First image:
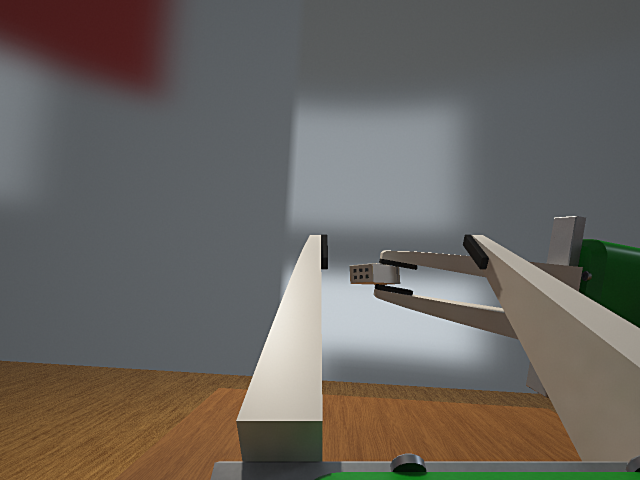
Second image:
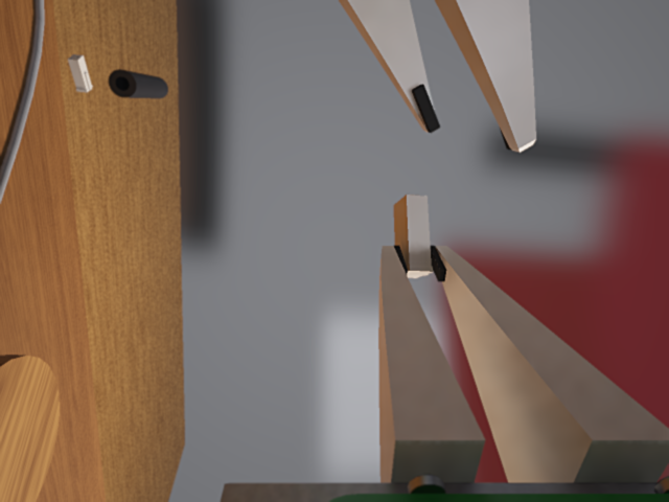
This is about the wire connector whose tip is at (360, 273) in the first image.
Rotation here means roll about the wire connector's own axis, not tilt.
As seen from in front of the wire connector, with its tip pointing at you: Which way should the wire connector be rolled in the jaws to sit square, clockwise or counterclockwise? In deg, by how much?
15 deg clockwise

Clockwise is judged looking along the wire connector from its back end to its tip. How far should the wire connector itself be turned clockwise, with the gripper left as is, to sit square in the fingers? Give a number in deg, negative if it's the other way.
-15

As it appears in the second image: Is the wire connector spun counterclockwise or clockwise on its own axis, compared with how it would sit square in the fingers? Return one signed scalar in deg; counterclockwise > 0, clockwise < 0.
-15
